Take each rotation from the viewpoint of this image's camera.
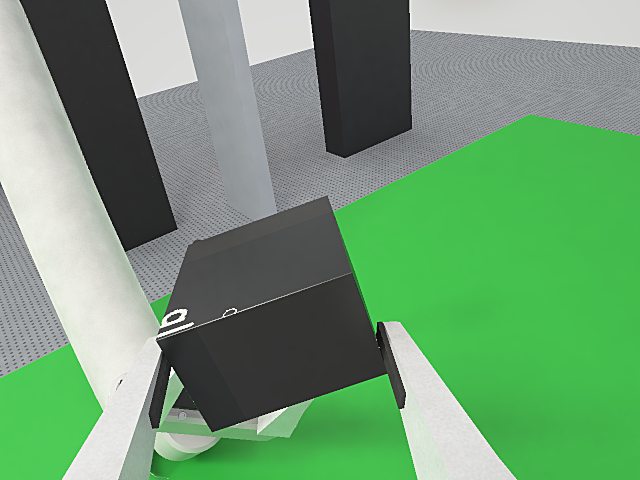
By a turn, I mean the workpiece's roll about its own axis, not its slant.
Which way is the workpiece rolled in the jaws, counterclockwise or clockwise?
Counterclockwise
